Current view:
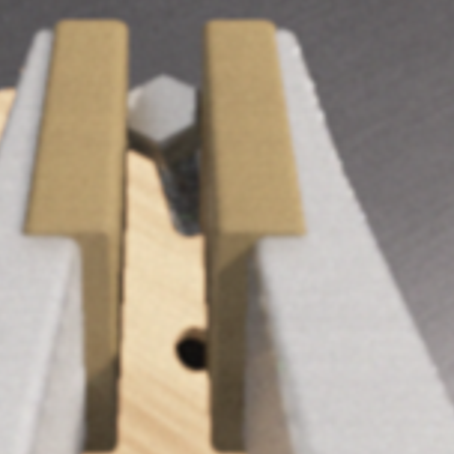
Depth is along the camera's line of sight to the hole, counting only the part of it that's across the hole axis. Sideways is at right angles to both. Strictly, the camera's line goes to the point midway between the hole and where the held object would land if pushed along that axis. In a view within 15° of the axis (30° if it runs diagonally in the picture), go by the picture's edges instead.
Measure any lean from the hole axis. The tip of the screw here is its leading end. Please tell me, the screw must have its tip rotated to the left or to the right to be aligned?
To the left.

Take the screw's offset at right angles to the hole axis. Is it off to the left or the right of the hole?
left
